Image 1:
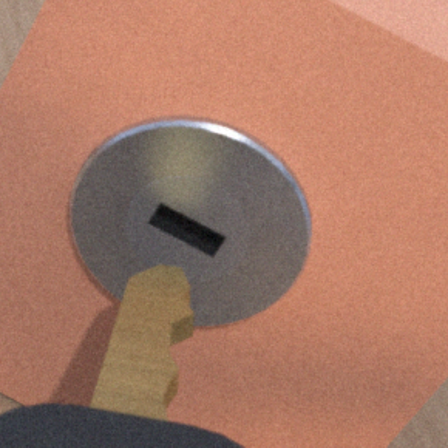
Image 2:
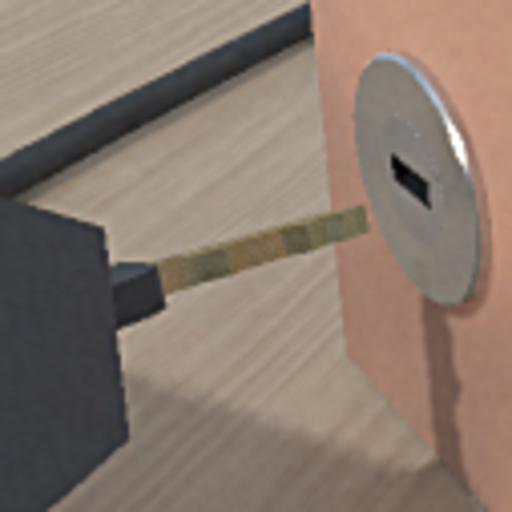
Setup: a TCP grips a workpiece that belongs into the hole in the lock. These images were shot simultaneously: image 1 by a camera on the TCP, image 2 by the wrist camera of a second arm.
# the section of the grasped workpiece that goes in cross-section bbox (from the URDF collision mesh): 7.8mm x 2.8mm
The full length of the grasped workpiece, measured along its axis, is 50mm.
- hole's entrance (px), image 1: [187, 230]
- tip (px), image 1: [170, 277]
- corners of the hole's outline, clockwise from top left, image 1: [160, 201], [227, 237], [213, 257], [147, 222]
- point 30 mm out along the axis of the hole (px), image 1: [147, 441]
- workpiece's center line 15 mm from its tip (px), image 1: [146, 374]
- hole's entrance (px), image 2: [410, 180]
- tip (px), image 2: [363, 217]
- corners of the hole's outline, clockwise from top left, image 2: [391, 151], [429, 181], [431, 210], [393, 179]
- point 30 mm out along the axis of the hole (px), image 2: [125, 274]
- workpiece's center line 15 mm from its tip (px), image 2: [221, 260]
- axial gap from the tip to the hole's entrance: 5.6 mm
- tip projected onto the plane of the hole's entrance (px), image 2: [412, 201]
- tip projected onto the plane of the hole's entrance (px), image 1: [176, 245]

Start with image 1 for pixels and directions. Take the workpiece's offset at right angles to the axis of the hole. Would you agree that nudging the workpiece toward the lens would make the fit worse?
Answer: No

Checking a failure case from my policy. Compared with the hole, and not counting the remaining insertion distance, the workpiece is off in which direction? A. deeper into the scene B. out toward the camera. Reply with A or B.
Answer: A

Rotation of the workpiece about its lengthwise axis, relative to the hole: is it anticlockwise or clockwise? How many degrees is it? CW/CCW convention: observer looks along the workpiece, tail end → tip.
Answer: anticlockwise, 25.3°

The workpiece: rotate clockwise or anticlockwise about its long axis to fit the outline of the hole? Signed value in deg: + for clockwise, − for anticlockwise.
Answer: 25.3

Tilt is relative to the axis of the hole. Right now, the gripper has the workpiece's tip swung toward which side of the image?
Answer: Right

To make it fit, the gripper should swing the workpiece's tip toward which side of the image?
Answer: Left

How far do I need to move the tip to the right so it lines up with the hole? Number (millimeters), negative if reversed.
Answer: 0.8

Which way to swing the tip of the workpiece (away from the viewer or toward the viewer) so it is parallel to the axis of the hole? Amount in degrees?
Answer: toward, 1.6°

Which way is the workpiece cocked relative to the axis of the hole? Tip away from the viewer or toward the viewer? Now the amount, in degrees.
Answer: away, 1.6°
